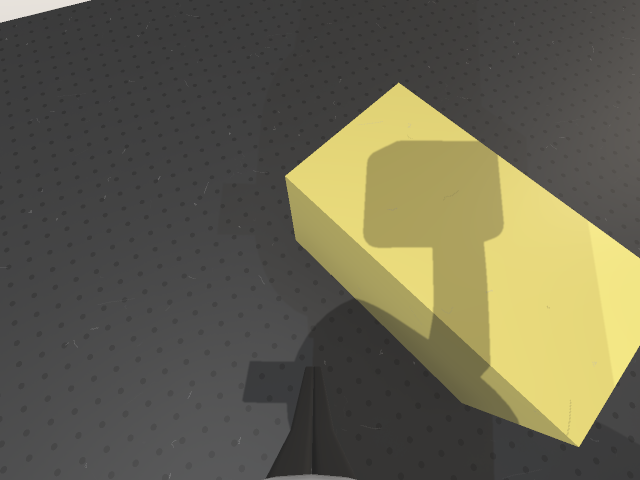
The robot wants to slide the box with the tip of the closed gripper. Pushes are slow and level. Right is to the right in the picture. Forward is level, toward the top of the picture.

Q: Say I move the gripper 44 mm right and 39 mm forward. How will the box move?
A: It slides along with almost no turn.
